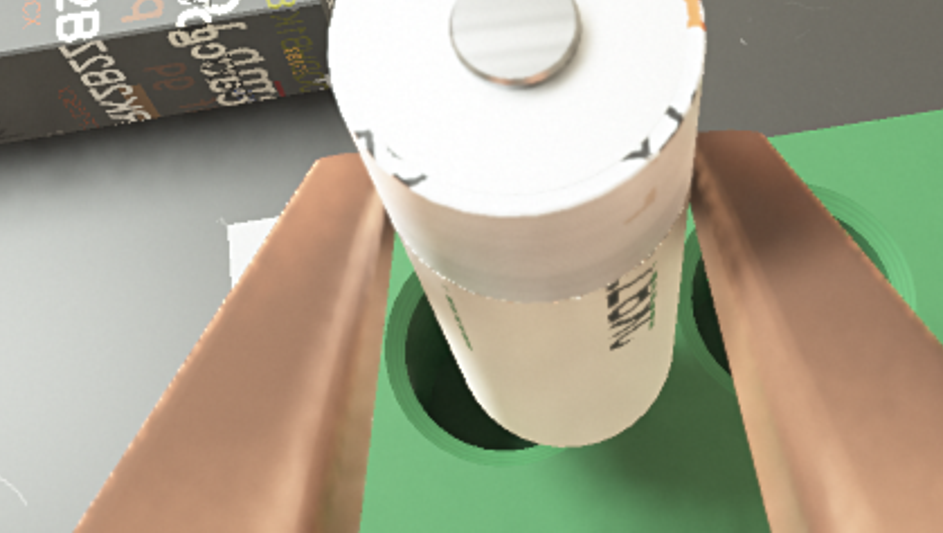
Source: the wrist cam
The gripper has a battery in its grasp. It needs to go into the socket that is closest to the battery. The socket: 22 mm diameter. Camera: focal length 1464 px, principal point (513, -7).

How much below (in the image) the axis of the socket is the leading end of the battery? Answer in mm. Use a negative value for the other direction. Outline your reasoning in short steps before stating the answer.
Tip at (565, 337), socket at (504, 342)
Gap along the axis ≈ 13.7 mm
Pushed straight in, it lands at (567, 372)
Its miss has a component of 31.1 px down in the image
Scale that way ≈ 9.34 px/mm
Offset = 31.1 / 9.34 = 3.3 mm
Answer: 3.3
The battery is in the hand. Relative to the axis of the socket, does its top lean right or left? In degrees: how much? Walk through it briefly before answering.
Tip at (565, 337)
50 mm back along its center line: (536, 158)
If it were straight, that would be at (553, 137)
The difference has a component of 18.0 px left
At about 14.77 px/mm, that's 18.0 / 14.77 = 1.2 mm
Its top leans asin(1.2 / 50) = 1° that way, so its tip points right
Answer: left, 1°
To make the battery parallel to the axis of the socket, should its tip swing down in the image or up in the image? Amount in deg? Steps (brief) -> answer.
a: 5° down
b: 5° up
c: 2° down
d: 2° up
Tip at (565, 337)
50 mm back along its center line: (536, 158)
If it were straight, that would be at (553, 137)
The difference has a component of 20.5 px down in the image
At about 13.71 px/mm, that's 20.5 / 13.71 = 1.5 mm
Its top leans asin(1.5 / 50) = 2° that way, so its tip points up in the image
Answer: c
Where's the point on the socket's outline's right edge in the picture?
(607, 340)
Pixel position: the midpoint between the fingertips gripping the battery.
(540, 170)
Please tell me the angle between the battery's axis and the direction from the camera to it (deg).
14°
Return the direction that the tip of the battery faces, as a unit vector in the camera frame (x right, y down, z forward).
[0.07, 0.45, 0.89]
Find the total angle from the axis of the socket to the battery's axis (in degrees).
2°
